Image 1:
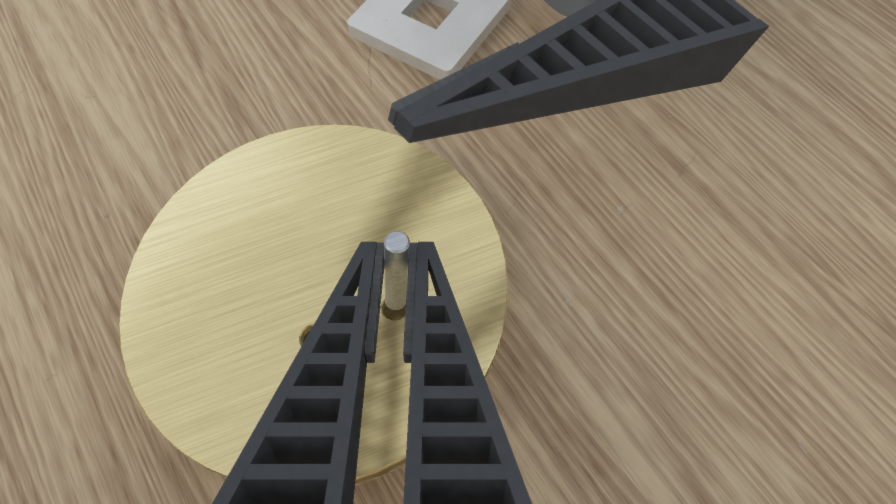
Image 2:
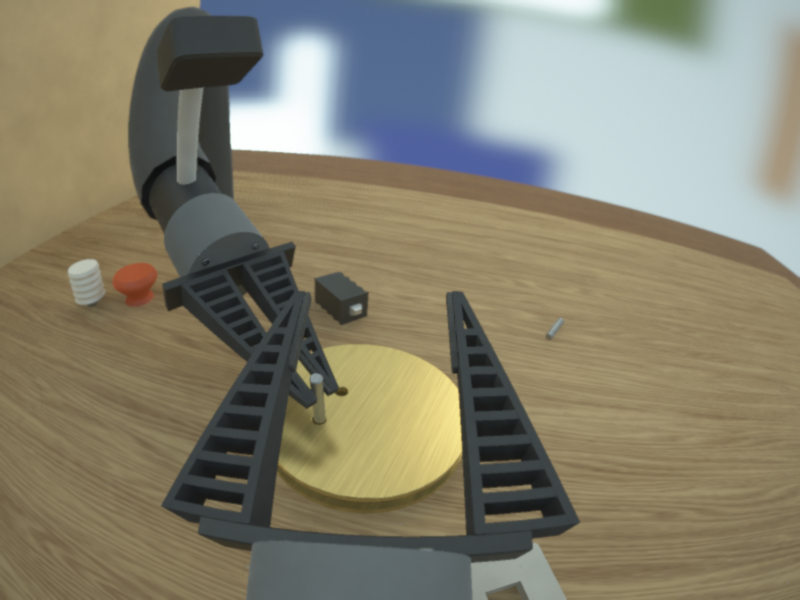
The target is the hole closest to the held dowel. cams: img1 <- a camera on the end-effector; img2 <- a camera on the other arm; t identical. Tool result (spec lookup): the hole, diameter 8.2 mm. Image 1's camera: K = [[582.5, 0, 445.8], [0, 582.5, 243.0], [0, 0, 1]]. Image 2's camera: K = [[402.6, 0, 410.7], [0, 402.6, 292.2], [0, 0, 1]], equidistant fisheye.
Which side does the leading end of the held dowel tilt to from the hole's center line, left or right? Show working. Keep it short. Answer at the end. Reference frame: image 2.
Leading end at [319, 418]
30 mm back along its center line: [316, 385]
If it were straight, that would be at [318, 379]
The difference has a component of 1.6 px left
At about 1.95 px/mm, that's 1.6 / 1.95 = 0.8 mm
Its upper end leans asin(0.8 / 30) = 2° that way, so its leading end points right
=> Right

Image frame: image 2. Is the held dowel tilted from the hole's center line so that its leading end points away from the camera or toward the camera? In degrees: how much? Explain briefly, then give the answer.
If it were straight, the held dowel would be seen about 42° from end-on
It's seen about 34° from end-on
Its upper end leans 42 - 34 = 8° toward the camera, so its leading end points away from the camera
=> Away, 8 degrees

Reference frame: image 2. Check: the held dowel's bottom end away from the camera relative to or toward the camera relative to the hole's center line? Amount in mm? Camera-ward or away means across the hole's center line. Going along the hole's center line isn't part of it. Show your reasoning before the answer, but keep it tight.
Image 2: leading end at [319, 418], hole at [319, 419]
Image 1: leading end at [395, 301], hole at [394, 307]
Let g be the gap along the axis, d the offset away from image 2's camera, and s the offset to the right in image 2
s ≈ 0.5 mm
In image 2 it looks 0.3 mm out along the axis: 0.67 g + 0.74 d = 0.3
In image 1 it looks 1.9 mm out along the axis: 0.35 g - 0.55 d + 0.76 s = 1.9
Solving: g = 2.1 mm, d = -1.5 mm
=> Toward, 1.5 mm
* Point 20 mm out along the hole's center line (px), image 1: [387, 284]
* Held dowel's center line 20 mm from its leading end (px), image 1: [396, 270]
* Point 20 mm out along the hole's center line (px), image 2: [317, 394]
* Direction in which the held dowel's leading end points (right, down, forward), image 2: [-0.11, 0.79, 0.61]
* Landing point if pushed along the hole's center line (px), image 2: [320, 420]
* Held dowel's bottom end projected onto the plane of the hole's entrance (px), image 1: [396, 303]

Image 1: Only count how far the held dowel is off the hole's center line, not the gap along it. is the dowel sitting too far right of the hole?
yes
